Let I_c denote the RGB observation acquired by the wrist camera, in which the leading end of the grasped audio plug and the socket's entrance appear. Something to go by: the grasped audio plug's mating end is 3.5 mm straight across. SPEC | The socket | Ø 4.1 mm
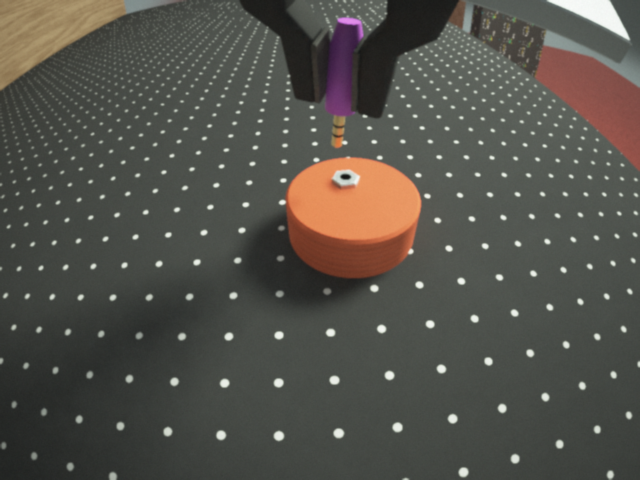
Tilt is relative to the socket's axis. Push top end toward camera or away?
away
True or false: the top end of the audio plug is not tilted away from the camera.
True
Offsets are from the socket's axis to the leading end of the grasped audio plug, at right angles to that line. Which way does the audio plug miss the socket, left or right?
left
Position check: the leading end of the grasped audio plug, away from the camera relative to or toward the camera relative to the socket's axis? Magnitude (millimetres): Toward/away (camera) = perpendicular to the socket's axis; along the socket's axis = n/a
0.8 mm toward
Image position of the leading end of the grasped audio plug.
(336, 145)
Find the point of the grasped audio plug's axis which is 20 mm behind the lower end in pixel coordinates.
(342, 91)
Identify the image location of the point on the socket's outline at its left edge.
(339, 176)
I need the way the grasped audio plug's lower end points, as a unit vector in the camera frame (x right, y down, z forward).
[-0.06, 0.64, 0.77]
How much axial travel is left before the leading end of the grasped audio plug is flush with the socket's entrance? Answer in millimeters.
13.3 mm
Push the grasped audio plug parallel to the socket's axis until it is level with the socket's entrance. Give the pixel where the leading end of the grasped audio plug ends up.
(336, 177)
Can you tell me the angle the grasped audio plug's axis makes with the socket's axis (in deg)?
6
